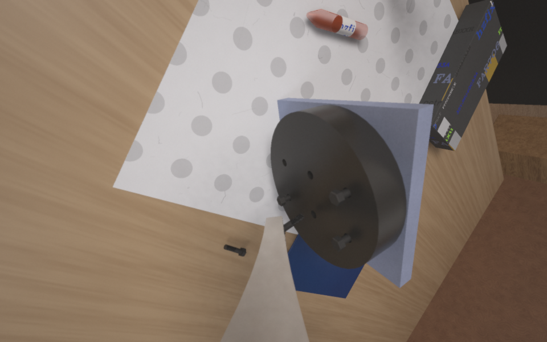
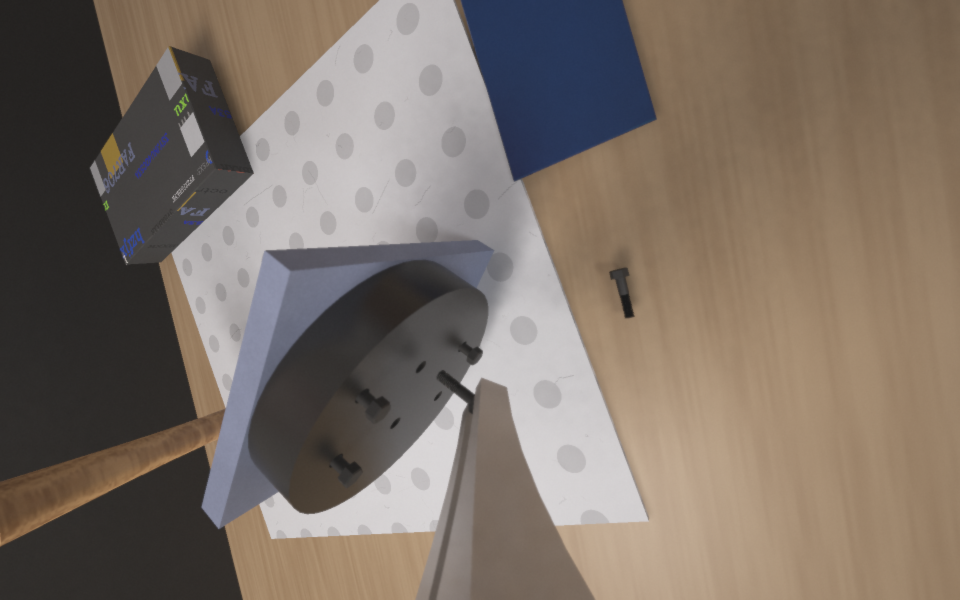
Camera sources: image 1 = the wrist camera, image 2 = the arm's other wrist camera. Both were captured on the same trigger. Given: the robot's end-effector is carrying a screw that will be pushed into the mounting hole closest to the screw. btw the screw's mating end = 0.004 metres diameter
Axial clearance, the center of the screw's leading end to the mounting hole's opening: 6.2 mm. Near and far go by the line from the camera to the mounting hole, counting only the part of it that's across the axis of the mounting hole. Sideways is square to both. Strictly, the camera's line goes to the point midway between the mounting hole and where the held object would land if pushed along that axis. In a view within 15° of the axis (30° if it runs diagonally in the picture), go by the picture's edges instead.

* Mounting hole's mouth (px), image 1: (313,214)
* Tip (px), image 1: (302,216)
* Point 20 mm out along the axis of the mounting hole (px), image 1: (285,228)
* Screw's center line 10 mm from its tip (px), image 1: (289,224)
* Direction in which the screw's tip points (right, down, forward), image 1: [0.78, -0.40, 0.48]
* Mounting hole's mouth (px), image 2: (420,367)
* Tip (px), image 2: (440,374)
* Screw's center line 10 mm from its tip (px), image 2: (461,391)
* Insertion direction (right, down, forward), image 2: [-0.78, -0.53, 0.33]
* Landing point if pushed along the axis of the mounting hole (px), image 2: (426,364)
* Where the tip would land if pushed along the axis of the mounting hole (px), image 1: (310,212)
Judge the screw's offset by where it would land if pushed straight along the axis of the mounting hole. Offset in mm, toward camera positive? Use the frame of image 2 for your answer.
-2.6 mm
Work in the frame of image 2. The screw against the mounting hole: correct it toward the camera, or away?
toward the camera
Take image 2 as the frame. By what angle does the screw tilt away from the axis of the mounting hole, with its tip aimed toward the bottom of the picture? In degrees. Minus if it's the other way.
0
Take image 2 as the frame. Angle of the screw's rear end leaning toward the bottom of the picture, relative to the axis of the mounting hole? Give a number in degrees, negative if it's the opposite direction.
0
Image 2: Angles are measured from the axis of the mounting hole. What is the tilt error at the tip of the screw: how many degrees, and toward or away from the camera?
8° away from the camera
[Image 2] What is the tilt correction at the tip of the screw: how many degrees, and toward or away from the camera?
8° toward the camera
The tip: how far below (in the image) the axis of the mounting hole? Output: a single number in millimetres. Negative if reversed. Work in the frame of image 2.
-2.0
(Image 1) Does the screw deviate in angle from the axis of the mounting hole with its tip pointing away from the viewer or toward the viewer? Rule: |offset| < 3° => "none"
none
